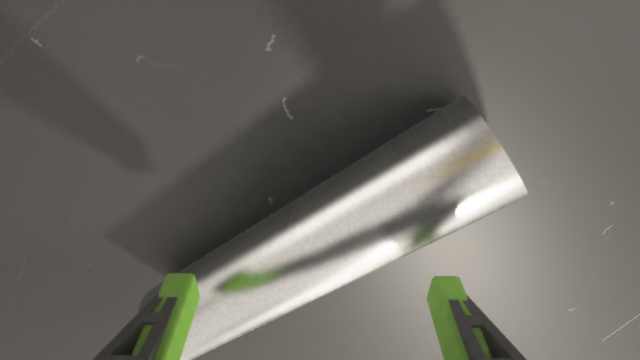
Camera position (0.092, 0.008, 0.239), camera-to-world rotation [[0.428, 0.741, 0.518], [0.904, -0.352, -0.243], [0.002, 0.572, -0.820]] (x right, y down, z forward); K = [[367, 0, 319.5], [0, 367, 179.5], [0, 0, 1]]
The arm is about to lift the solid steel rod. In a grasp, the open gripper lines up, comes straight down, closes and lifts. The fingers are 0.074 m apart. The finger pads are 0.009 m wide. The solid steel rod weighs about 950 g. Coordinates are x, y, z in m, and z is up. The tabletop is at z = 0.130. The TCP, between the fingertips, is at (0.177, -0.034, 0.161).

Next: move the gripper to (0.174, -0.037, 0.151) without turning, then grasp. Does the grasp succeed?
No
